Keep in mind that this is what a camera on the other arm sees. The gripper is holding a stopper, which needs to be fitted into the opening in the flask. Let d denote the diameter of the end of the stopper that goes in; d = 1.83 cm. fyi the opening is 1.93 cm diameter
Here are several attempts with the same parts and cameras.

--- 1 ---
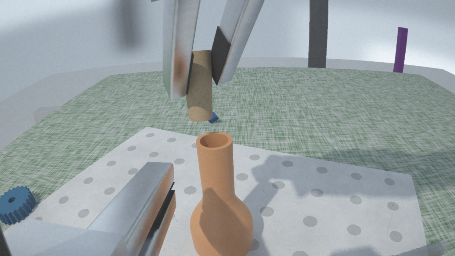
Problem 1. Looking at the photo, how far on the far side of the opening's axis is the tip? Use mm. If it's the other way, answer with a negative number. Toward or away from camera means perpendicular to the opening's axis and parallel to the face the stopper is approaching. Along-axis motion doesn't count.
9

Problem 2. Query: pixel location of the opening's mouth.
(214, 140)

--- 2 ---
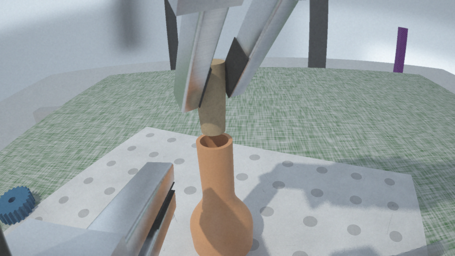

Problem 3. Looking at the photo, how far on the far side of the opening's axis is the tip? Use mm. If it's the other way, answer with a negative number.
0

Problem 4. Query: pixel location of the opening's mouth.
(214, 140)

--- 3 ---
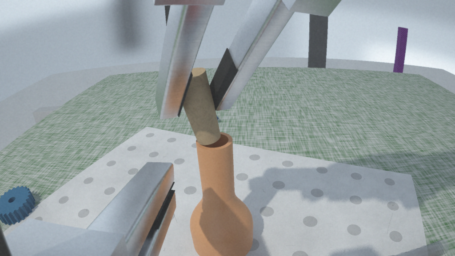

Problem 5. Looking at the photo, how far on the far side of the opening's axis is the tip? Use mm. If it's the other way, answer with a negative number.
-1

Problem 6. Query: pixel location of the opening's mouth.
(214, 140)

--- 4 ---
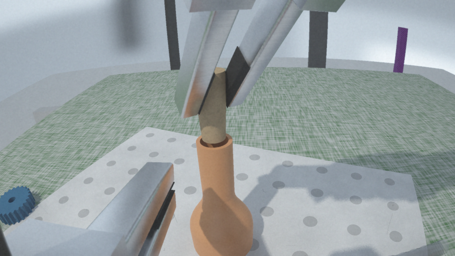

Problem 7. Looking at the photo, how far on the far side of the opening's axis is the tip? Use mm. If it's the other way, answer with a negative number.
0

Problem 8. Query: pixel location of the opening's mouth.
(214, 140)

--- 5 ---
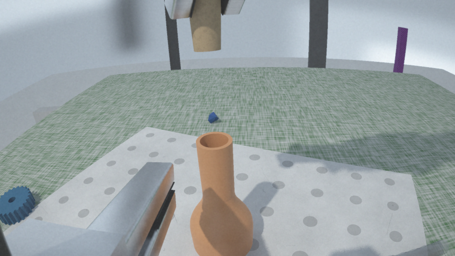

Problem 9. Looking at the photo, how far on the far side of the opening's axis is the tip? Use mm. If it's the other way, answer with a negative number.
0

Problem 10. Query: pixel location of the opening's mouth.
(214, 140)

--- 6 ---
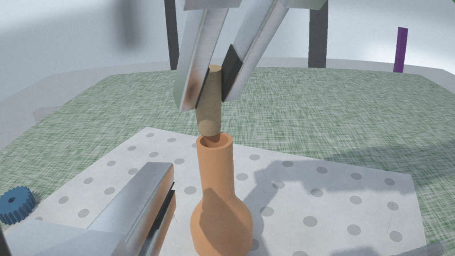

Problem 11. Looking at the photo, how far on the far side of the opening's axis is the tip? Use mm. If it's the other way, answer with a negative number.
12

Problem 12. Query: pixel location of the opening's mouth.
(214, 140)

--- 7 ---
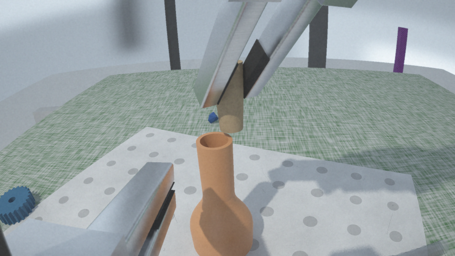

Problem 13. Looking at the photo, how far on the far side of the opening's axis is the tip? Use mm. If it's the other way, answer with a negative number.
6

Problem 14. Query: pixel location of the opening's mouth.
(214, 140)

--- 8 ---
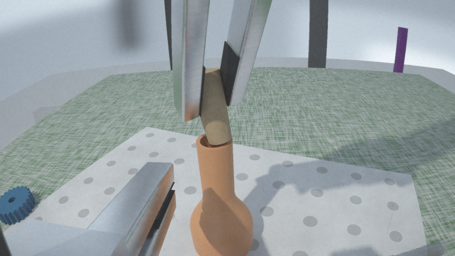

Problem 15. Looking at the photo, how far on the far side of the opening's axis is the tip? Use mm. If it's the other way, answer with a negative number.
-2

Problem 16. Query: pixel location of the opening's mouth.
(214, 140)
